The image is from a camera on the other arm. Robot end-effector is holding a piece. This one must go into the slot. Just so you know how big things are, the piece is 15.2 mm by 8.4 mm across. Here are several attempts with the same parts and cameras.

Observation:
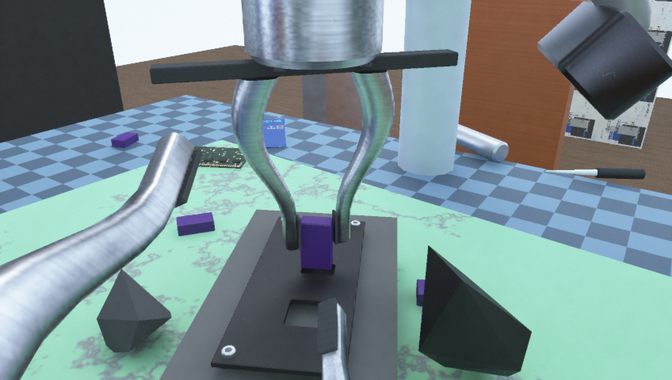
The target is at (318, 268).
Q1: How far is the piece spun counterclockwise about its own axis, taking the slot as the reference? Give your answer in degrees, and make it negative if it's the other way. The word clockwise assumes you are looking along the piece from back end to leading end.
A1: 0
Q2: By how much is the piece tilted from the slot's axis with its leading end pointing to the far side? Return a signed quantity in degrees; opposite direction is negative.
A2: 0
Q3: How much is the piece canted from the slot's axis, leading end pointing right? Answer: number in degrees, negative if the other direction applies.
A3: 0
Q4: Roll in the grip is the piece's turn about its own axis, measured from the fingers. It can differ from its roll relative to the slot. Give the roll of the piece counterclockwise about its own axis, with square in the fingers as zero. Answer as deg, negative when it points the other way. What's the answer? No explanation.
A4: -23

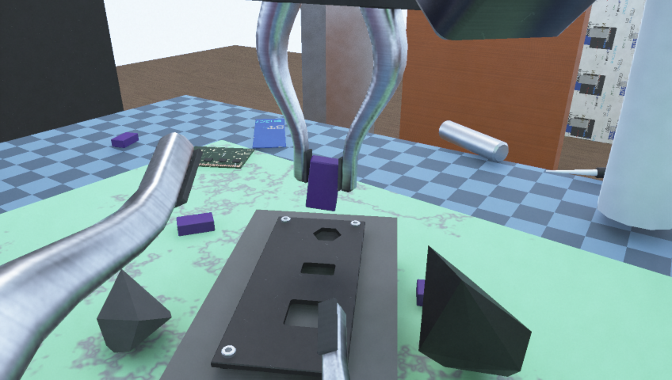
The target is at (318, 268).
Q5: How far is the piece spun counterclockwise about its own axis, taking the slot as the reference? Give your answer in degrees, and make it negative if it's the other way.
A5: 2
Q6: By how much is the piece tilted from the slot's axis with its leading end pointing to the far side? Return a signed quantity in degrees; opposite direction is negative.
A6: 1
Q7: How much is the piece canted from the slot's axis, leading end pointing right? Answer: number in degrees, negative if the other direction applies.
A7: -7
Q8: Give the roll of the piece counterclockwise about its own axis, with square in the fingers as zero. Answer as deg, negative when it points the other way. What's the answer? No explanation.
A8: 23

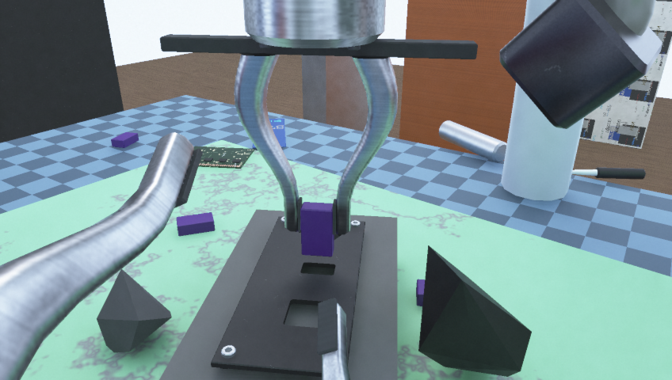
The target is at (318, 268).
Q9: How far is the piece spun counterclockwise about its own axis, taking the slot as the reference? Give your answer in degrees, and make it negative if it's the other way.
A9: 0
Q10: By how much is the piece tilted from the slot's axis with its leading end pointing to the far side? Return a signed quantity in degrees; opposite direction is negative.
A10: 0
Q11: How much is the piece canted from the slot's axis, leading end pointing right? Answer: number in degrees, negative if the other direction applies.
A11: 0
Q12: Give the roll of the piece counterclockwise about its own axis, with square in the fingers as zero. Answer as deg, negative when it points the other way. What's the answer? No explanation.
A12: 0

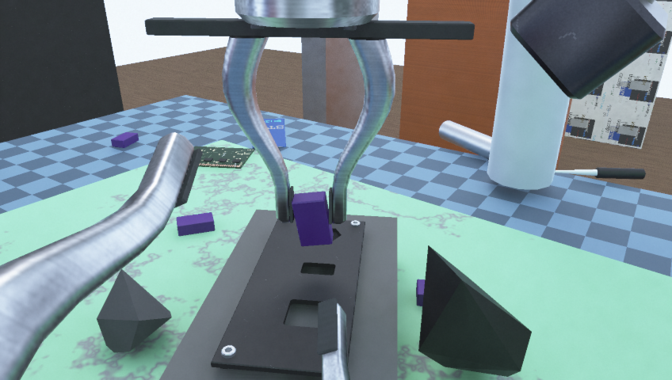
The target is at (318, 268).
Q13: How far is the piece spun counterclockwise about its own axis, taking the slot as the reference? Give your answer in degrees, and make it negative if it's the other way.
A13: 3
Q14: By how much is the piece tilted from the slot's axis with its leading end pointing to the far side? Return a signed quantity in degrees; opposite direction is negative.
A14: 6
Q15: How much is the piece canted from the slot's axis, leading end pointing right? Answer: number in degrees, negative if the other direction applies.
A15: 9
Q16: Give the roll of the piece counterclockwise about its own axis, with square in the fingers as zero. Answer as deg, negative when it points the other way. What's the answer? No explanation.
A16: 0

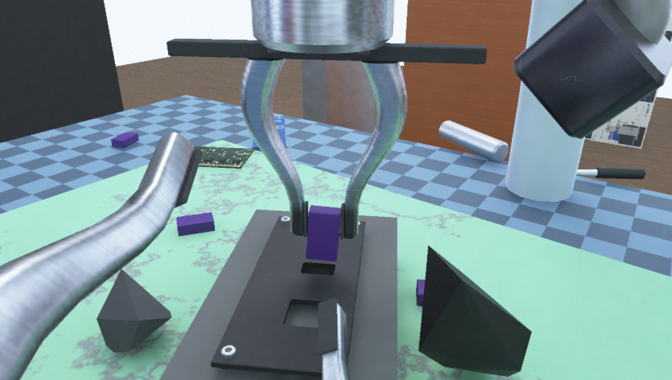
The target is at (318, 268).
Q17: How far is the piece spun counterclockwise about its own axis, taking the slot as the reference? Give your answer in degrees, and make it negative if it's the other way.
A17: 3
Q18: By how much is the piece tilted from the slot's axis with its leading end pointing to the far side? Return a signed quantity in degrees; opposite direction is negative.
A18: -2
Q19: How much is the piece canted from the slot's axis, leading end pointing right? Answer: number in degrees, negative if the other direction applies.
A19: -5
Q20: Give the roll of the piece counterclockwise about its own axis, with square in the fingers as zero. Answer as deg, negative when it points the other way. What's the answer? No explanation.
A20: 3
